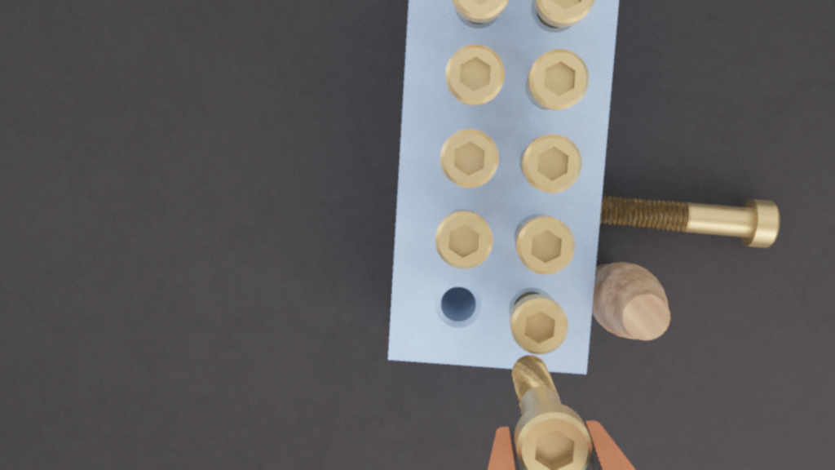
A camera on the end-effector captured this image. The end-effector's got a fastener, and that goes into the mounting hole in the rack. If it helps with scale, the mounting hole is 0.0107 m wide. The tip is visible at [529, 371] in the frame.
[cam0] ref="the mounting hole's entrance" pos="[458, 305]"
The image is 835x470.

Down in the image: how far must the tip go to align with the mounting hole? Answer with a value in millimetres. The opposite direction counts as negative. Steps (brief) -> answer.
Tip at [529, 371], mounting hole at [458, 305]
Gap along the axis ≈ 15.2 mm
Pushed straight in, it lands at [524, 356]
Its miss has a component of 50.9 px down in the image
Scale that way ≈ 3.28 px/mm
Offset = 50.9 / 3.28 = 15.5 mm
Answer: -15.5
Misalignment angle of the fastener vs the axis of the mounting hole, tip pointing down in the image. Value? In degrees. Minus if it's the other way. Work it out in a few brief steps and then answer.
Tip at [529, 371]
50 mm back along its center line: [550, 436]
If it were straight, that would be at [550, 437]
The difference has a component of 0.4 px up in the image
At about 4.49 px/mm, that's 0.4 / 4.49 = 0.1 mm
Its tail end leans asin(0.1 / 50) = 0° that way
Answer: 0
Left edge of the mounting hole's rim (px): [440, 305]
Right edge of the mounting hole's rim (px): [476, 305]
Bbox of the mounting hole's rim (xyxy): [440, 287, 476, 322]
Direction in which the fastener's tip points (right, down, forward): [0.05, -0.11, 0.99]
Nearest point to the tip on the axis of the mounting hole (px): [458, 315]
